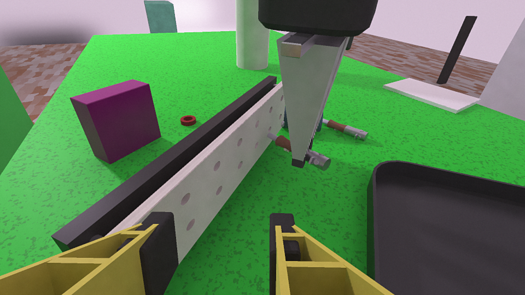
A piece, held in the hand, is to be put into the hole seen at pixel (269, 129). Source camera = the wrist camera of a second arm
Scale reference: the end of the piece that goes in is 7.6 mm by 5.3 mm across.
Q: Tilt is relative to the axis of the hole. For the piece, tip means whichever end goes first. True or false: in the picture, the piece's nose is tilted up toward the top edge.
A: True
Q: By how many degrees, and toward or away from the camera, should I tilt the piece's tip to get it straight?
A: 18 degrees, toward the camera.
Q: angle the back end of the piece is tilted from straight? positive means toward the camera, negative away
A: +18°
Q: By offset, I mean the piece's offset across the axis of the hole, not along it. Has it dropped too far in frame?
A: Yes
